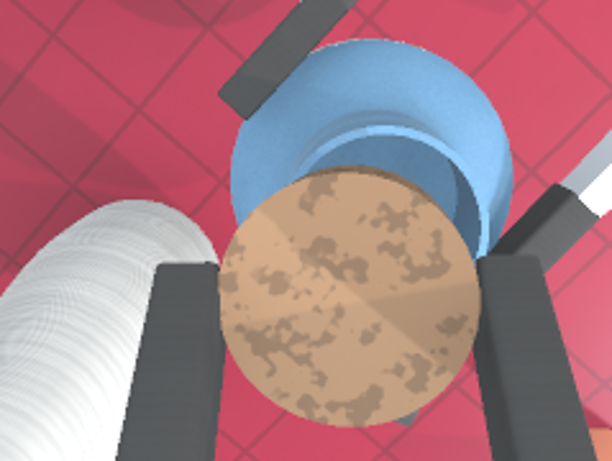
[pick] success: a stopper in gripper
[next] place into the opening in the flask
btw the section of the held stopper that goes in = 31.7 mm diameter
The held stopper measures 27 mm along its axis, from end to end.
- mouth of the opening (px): (383,230)
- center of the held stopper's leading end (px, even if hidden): (358,250)
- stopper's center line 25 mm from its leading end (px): (347,298)
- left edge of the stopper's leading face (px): (280,249)
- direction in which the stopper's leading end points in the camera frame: [0.09, -0.15, 0.98]
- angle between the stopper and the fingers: 31.3°

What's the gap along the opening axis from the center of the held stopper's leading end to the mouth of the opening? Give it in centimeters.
Can't tell exactly when looking along the axis: probably 0.00 to 1.30 cm. A look from the side would settle it.
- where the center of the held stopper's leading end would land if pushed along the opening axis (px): (356,239)
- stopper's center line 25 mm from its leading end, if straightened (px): (364,301)

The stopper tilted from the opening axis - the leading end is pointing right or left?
right

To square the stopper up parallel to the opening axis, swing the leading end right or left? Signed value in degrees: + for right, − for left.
-4.8

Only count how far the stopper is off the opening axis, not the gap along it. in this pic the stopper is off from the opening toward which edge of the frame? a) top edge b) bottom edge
b

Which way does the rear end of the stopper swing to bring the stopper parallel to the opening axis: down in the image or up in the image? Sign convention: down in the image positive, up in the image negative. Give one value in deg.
1.1

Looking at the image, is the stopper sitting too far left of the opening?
Yes
